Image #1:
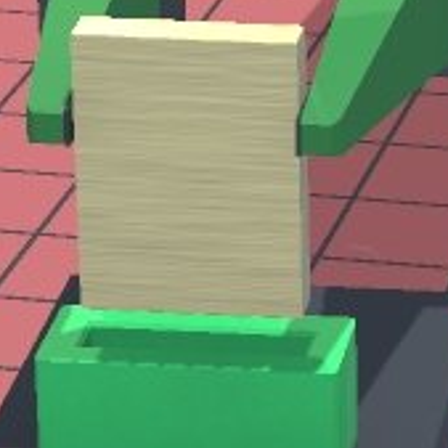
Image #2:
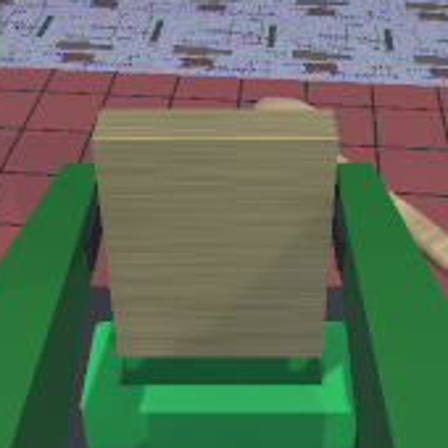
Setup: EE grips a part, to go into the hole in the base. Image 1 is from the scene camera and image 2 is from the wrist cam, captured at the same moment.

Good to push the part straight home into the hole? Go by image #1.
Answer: Yes. It's lined up and straight, so slide it straight in.

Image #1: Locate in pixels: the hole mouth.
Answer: (197, 338)

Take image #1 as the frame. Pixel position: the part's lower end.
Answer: (196, 304)

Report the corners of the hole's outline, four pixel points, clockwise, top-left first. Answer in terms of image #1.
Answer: (91, 322), (313, 332), (304, 355), (80, 344)

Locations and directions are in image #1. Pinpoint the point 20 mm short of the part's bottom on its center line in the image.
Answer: (191, 158)

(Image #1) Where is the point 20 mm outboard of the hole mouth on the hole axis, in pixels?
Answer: (192, 193)

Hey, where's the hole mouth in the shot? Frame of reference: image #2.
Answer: (220, 364)

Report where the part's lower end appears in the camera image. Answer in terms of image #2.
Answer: (220, 341)

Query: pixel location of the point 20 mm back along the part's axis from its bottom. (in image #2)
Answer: (218, 234)

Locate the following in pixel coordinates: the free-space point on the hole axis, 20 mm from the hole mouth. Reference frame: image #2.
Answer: (218, 261)

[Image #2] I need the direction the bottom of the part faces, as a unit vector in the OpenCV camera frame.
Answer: [0.00, 0.84, 0.55]

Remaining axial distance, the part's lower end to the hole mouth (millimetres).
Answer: 4.7 mm

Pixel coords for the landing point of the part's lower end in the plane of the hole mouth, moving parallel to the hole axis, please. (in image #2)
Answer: (220, 364)

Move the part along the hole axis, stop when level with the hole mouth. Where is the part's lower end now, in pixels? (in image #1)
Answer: (197, 338)
